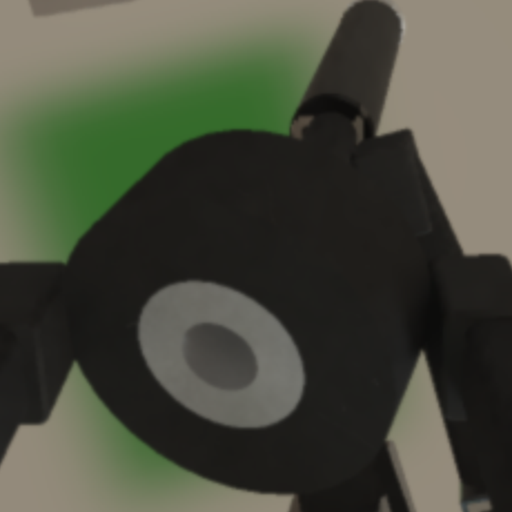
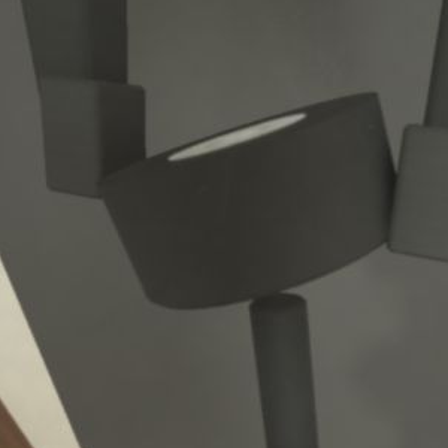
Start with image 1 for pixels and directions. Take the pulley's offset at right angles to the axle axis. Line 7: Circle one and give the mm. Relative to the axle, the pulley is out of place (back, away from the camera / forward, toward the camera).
Forward, toward the camera, 1.3 mm

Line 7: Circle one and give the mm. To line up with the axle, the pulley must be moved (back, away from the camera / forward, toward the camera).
Back, away from the camera, 1.3 mm

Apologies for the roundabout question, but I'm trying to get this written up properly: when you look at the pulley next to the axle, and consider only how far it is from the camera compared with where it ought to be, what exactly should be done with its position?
Move it farther from the camera

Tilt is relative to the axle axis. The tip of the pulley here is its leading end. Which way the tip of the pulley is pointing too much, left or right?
It points too much to the right.

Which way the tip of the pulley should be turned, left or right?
It should be turned to the left.

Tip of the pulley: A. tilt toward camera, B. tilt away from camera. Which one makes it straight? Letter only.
B

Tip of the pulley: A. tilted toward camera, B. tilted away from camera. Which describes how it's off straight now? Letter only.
A

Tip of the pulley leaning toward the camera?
Yes
